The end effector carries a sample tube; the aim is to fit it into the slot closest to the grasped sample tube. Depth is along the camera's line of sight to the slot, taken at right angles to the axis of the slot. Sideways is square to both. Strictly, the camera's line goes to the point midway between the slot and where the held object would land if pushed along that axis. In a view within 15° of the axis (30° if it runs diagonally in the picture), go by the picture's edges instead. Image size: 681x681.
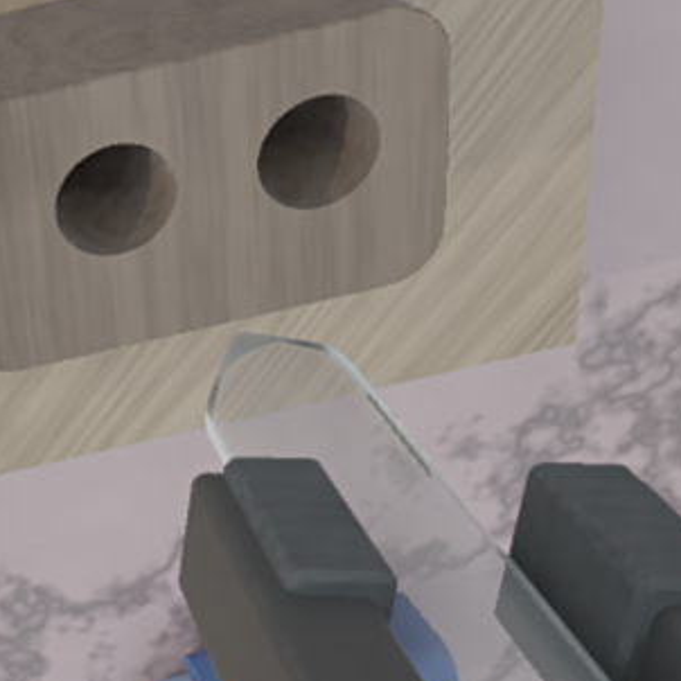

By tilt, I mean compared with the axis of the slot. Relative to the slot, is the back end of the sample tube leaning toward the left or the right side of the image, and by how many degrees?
Toward the left side, 4 degrees
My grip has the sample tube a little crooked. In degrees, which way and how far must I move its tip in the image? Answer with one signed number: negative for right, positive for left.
4°
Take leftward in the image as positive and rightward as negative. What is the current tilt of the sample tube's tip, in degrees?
-4°
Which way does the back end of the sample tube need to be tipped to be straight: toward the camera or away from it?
The back end needs to be tipped away from the camera.
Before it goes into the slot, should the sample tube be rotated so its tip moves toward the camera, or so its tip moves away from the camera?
It should be rotated so its tip moves toward the camera.
